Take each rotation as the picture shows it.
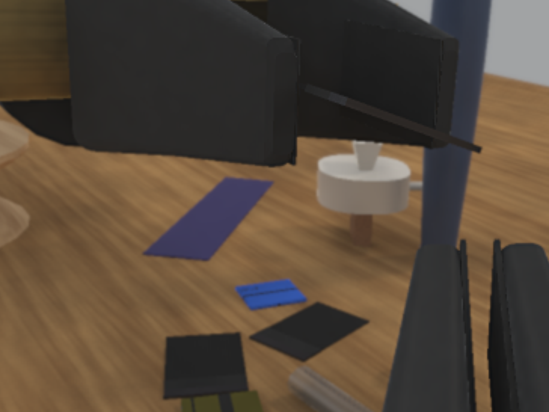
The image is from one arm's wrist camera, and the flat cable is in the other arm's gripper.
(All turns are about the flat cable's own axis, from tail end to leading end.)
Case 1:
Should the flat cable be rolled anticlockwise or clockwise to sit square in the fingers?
Anticlockwise
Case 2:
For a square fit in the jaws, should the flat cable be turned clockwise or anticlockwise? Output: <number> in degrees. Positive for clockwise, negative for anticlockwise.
-19
